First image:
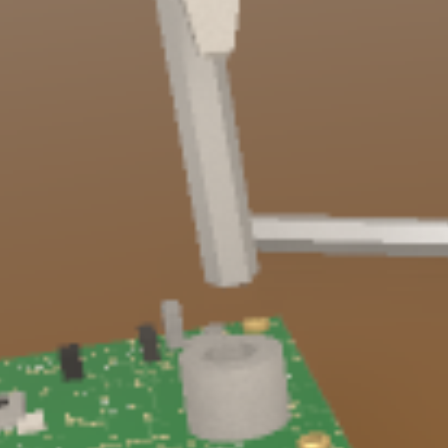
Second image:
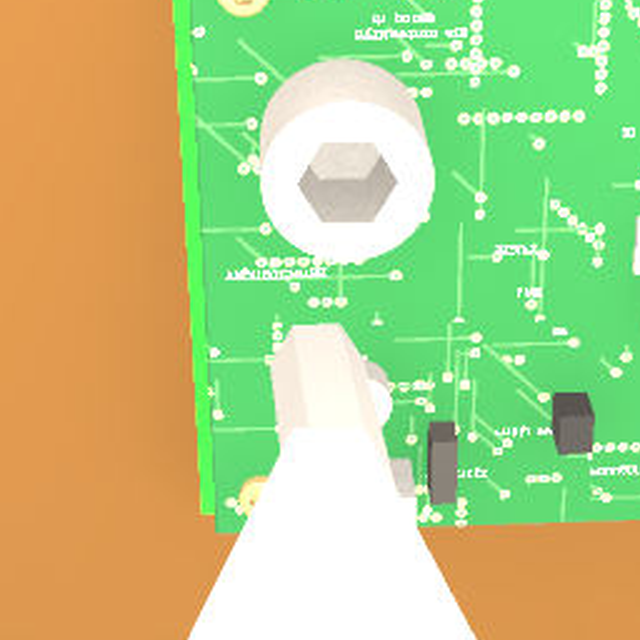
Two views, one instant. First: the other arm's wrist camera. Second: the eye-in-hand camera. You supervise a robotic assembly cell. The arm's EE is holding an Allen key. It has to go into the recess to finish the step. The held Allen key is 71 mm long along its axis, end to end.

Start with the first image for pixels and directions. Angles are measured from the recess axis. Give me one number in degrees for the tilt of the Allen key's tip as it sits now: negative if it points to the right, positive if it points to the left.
-2.0°
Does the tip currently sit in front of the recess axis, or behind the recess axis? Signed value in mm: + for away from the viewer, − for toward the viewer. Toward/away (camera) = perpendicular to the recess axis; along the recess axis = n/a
15.6
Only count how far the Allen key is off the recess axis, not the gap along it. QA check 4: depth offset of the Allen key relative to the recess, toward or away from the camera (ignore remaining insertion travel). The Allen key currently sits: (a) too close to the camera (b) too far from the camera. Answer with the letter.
b
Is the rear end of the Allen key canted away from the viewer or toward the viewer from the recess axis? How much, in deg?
5.8 degrees toward
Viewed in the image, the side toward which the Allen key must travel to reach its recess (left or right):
Left
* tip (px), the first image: (232, 278)
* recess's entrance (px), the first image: (230, 352)
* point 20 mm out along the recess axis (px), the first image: (214, 232)
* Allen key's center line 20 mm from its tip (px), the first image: (213, 165)
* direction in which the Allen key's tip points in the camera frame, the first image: [0.11, 0.86, 0.50]
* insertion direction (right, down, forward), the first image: [0.09, 0.91, 0.41]
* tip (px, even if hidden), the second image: (316, 359)
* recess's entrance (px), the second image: (347, 183)
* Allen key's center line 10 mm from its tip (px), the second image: (324, 403)
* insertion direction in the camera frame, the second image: [-0.04, -0.47, 0.88]
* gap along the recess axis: 7.4 mm
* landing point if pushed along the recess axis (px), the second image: (314, 323)
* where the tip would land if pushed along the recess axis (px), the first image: (238, 319)
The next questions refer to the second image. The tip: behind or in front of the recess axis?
behind
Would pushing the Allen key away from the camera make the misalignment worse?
Yes
